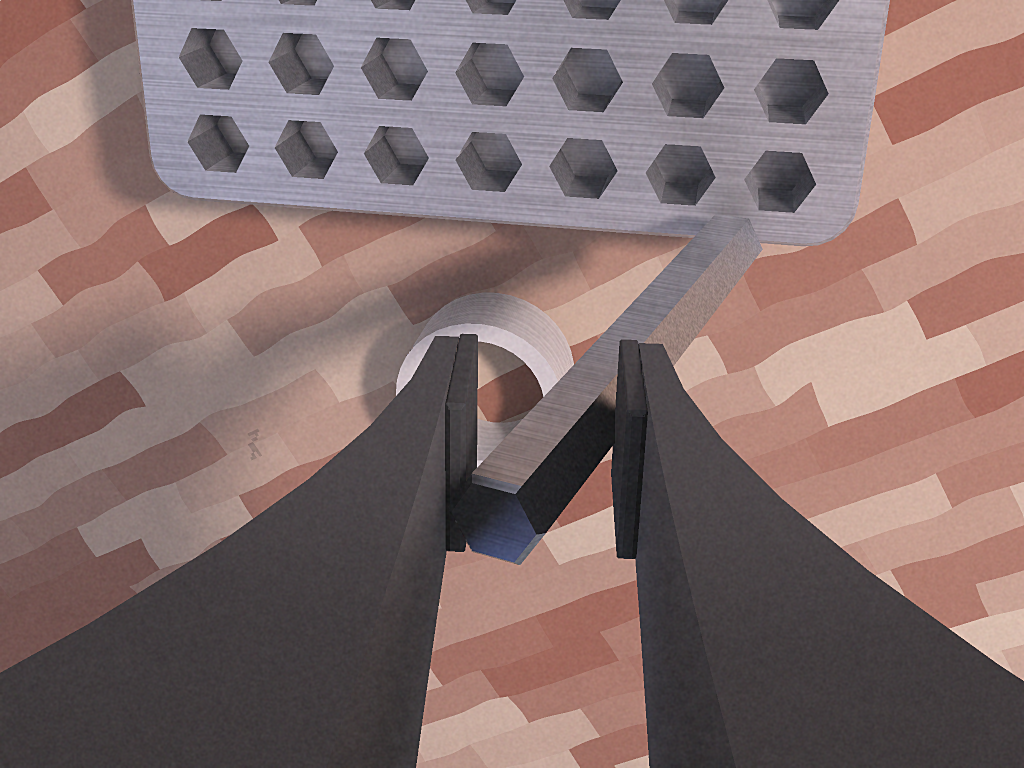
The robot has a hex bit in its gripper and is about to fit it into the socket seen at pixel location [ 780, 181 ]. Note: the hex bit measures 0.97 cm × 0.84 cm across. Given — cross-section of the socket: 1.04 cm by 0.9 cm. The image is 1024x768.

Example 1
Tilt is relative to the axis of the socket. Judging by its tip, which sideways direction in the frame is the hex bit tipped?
Right
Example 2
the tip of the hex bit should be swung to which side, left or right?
left
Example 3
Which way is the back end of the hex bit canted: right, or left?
It's canted left.
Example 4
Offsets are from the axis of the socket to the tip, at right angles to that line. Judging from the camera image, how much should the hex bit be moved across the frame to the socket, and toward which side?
7 mm toward the right
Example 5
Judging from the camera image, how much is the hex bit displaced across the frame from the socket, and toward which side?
7 mm toward the left
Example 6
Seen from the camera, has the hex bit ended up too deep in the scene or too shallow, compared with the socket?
Too deep
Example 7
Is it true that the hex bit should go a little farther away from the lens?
No
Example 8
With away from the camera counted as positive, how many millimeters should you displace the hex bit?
-7 mm
